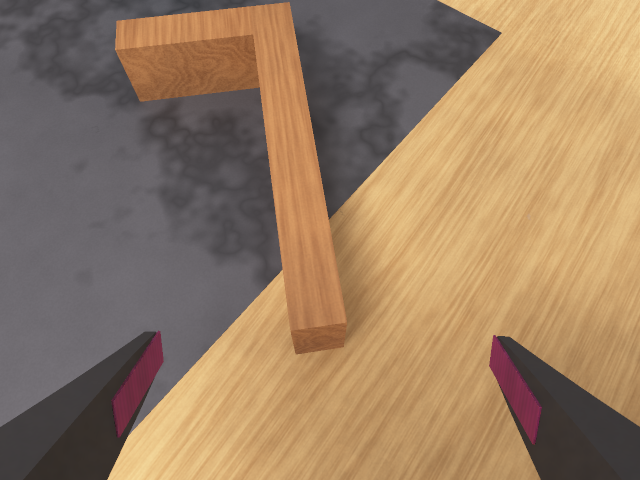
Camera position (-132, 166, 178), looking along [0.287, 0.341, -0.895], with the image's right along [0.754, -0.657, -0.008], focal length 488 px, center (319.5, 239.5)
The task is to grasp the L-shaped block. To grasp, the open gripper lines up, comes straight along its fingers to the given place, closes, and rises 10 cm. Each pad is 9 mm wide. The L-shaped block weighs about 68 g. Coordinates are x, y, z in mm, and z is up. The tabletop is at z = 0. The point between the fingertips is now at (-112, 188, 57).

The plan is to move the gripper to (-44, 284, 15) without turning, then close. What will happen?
It's held firmly, and lifts cleanly.

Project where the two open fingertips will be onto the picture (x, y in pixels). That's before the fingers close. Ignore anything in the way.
(203, 102) and (393, 103)

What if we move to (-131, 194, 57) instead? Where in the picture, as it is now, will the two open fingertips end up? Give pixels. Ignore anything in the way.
(83, 380) and (421, 385)
